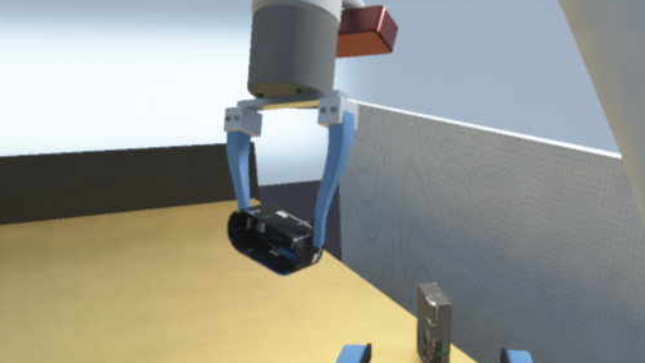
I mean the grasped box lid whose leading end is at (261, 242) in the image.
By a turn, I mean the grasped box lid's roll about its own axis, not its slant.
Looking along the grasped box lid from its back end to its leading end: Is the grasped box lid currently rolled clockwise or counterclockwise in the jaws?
counterclockwise
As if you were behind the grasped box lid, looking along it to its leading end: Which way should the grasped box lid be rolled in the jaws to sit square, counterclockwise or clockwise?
clockwise
